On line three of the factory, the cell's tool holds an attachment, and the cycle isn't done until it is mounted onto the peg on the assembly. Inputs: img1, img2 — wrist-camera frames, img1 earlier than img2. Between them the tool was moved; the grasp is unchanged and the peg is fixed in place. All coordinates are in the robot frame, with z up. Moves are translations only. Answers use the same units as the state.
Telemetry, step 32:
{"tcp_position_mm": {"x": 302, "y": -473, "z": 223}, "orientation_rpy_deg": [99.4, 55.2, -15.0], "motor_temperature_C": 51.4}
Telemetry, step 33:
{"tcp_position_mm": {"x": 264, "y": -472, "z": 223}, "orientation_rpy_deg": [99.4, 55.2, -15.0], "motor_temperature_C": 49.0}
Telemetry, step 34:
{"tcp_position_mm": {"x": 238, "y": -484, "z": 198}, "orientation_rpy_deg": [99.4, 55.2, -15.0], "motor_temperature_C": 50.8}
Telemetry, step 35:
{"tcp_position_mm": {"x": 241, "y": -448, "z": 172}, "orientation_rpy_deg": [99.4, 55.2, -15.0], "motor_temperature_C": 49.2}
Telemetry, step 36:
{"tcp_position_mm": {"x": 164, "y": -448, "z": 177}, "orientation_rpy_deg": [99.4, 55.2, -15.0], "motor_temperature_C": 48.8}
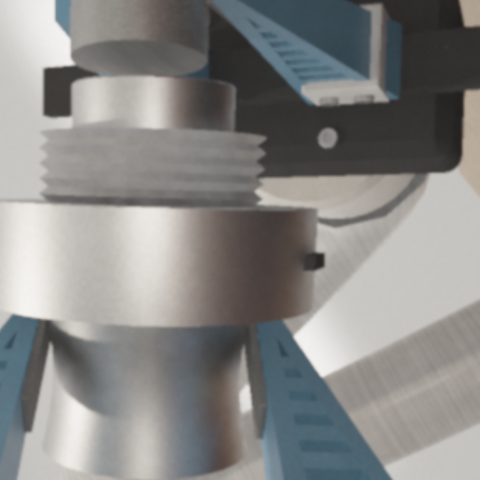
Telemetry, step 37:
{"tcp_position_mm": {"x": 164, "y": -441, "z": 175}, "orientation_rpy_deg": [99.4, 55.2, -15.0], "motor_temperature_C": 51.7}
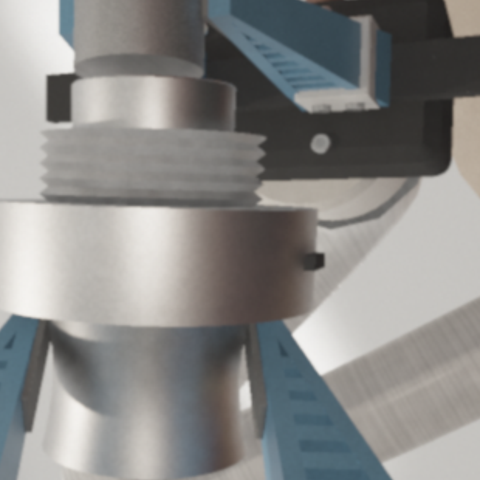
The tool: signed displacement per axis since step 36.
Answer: {"x": 0, "y": 7, "z": -2}
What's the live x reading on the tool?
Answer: 164 mm
